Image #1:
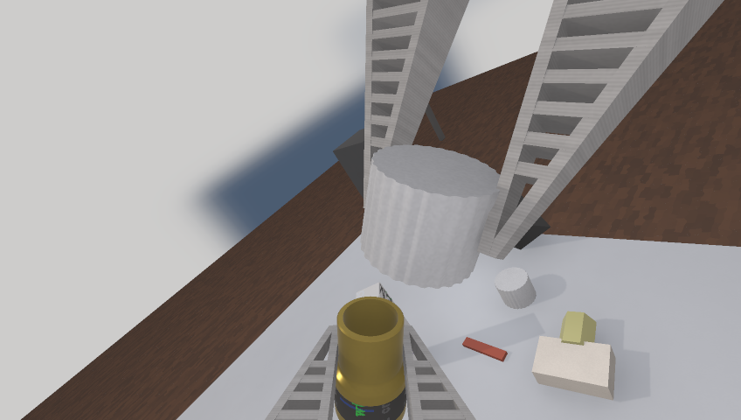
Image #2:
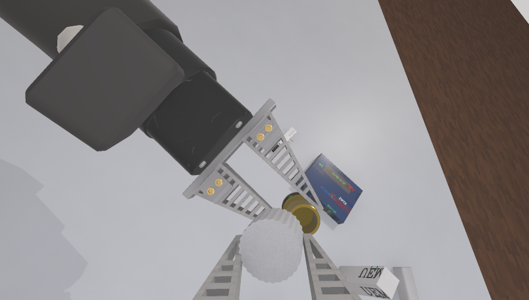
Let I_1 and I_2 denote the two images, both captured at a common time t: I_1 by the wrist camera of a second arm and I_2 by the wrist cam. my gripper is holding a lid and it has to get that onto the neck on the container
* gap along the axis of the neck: 3.2 cm
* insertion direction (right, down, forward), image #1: [0.00, 0.93, 0.37]
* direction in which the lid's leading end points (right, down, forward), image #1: [-0.13, 0.87, 0.48]
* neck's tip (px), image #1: [370, 316]

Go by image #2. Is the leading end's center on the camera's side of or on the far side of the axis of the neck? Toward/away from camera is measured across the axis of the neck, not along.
camera's side

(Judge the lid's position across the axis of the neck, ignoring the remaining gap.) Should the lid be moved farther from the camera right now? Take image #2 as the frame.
Yes
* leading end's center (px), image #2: [276, 234]
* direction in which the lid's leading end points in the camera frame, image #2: [0.21, 0.01, 0.98]
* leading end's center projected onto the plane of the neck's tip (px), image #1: [410, 352]
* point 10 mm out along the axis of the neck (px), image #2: [306, 225]
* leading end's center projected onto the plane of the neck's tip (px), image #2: [275, 217]
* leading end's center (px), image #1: [416, 248]

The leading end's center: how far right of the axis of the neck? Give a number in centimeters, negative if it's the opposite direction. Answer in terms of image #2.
-1.7

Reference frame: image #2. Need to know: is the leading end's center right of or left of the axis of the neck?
left
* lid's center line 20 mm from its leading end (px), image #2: [269, 250]
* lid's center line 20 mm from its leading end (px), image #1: [435, 170]
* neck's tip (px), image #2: [304, 220]

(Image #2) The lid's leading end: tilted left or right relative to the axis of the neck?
right

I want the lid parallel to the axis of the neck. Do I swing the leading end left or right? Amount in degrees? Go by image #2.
left, 10 degrees

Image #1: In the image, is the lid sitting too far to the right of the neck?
Yes

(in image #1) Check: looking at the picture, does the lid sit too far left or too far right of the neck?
Too far right

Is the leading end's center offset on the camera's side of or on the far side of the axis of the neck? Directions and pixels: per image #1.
camera's side

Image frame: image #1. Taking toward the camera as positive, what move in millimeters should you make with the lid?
-14 mm
